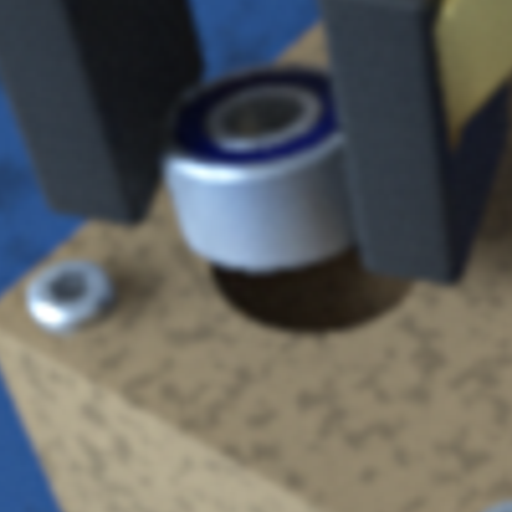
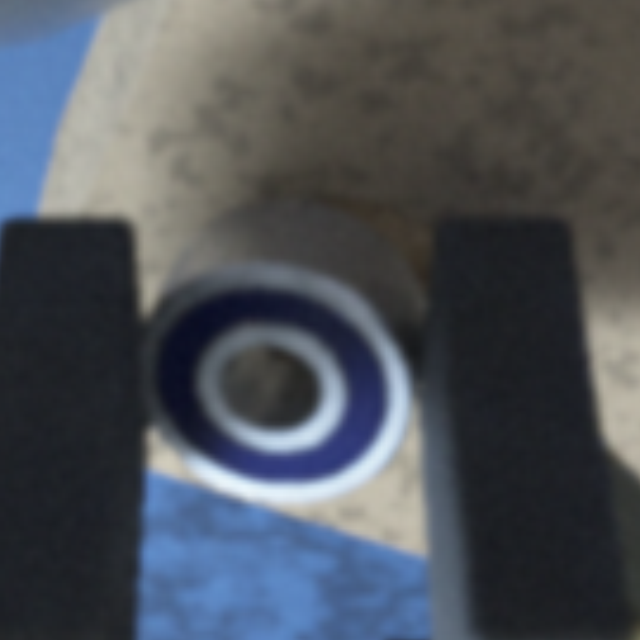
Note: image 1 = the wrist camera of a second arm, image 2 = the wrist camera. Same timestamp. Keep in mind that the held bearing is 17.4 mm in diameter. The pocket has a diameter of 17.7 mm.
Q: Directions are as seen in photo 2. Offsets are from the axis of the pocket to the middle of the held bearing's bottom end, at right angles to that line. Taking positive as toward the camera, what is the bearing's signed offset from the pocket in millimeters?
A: +1 mm

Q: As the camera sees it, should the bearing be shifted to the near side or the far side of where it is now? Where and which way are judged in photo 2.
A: the far side

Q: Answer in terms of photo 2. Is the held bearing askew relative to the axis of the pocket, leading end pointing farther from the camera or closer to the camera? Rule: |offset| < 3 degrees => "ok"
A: Farther

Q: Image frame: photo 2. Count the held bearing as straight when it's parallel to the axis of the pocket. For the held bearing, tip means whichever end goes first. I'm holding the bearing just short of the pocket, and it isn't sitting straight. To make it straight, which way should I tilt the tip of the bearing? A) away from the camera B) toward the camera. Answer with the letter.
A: B

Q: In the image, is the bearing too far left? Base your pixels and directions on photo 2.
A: Yes

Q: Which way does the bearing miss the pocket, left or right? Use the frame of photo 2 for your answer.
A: left

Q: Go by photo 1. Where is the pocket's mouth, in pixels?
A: (320,253)

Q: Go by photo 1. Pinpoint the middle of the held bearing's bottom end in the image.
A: (289,207)

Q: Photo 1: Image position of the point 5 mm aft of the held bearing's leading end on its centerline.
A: (273,153)

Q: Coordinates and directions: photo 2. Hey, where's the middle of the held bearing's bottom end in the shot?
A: (295,318)

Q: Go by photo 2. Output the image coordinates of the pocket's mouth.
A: (335,305)

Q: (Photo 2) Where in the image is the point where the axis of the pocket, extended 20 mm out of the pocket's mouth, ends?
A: (324,534)

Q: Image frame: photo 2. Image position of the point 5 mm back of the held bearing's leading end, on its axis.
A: (281,360)

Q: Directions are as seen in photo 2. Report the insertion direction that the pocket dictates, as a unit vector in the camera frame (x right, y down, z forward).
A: [0.05, -0.72, 0.70]

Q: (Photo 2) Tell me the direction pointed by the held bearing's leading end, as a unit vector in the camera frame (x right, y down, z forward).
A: [0.18, -0.56, 0.81]

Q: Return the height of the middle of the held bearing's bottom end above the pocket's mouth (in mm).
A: 3 mm

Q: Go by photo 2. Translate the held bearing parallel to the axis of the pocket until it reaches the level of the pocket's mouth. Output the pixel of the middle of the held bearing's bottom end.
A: (297,286)

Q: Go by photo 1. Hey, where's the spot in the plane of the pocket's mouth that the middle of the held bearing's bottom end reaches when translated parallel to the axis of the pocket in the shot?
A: (295,235)

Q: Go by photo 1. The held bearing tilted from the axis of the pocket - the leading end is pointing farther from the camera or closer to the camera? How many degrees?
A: Closer, 13 degrees

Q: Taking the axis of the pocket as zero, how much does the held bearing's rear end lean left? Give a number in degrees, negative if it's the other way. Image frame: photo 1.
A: 2
